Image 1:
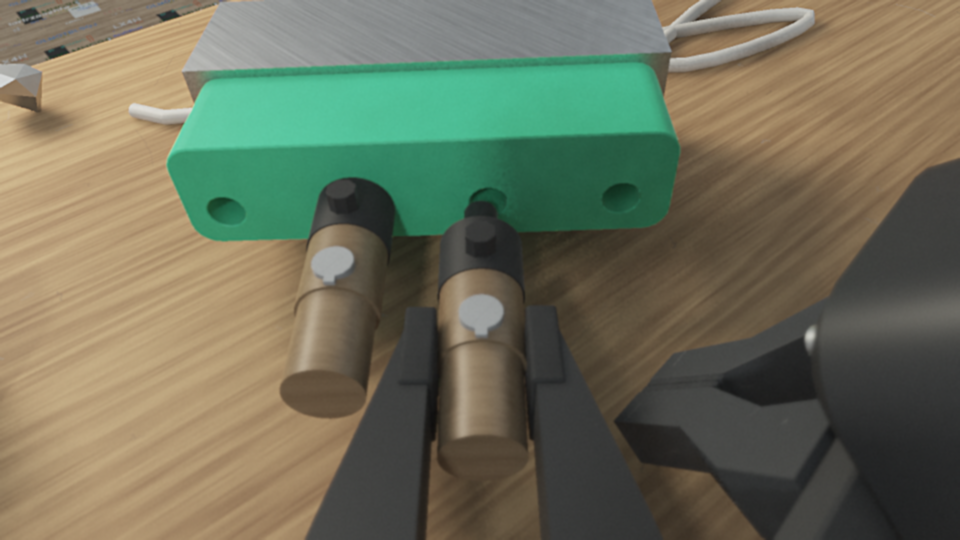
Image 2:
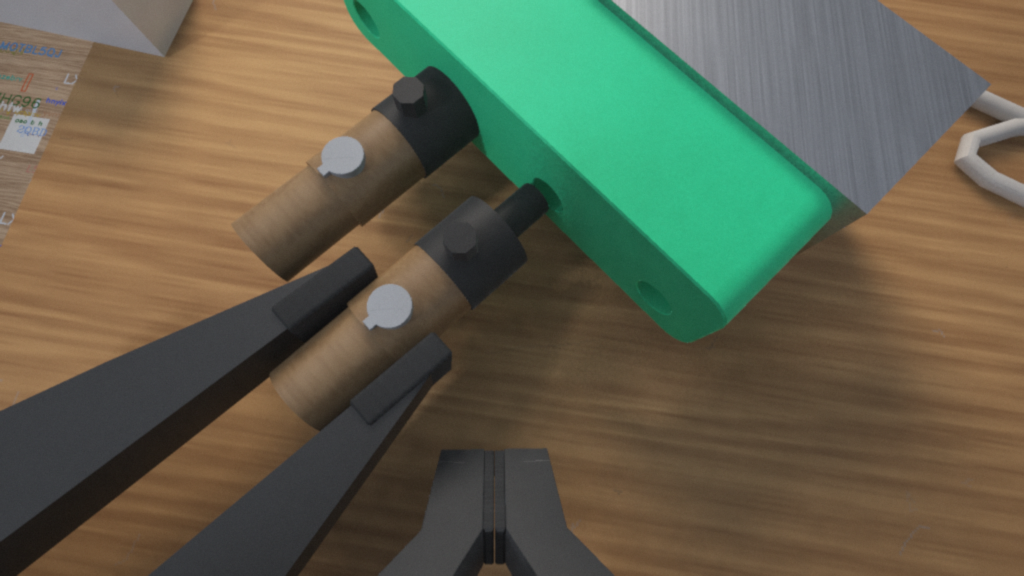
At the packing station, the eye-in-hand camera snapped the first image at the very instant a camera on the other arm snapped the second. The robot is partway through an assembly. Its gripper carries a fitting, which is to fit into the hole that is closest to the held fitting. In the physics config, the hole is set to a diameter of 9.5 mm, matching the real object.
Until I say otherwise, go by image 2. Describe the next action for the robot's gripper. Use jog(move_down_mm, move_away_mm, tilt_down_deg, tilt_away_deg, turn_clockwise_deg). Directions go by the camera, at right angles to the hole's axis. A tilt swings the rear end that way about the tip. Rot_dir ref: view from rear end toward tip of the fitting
jog(1.3, -2.5, 0, 0, 0)
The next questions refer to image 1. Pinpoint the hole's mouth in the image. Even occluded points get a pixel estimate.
(488,203)
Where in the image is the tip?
(480,212)
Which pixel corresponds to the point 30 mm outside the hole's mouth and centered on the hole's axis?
(489,290)
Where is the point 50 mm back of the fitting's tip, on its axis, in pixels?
(481,375)
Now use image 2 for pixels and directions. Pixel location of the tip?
(536,196)
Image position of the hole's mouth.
(547,195)
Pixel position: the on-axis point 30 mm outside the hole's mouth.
(449,280)
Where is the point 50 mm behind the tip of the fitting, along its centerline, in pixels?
(369,341)
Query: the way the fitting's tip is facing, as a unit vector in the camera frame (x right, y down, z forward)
[0.73, -0.66, 0.18]
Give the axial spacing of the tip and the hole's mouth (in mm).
1.3 mm
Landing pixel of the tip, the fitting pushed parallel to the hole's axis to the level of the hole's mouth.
(540,193)
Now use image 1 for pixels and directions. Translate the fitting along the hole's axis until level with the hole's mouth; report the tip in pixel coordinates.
(480,209)
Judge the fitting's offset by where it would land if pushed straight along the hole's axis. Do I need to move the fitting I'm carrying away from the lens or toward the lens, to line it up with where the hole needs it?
I need to move it toward the lens.
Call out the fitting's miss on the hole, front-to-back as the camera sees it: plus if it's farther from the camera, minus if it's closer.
+2.1 mm
